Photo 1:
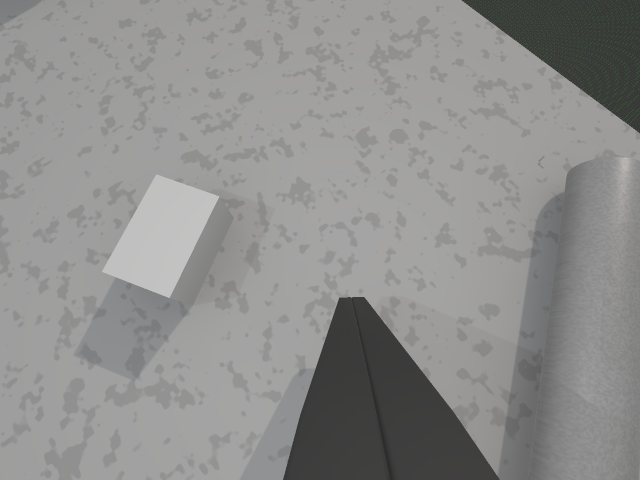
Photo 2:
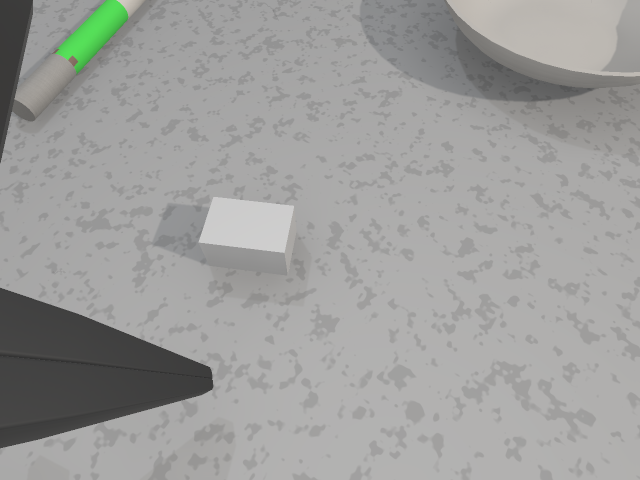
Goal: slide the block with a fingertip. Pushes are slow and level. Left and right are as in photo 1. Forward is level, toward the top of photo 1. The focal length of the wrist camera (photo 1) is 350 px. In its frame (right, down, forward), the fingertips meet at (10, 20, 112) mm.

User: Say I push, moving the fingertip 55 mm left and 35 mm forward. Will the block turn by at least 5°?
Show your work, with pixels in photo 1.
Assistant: The push goes from (351, 303) to (190, 203).
In photo 1, it goes mostly left.
The center of mass is at (175, 241). Projected to the push's height, it's at (167, 236).
The push's line passes above the center of mass.
Pushing left, above the center of mass, turns it counterclockwise.
Answer: Yes.
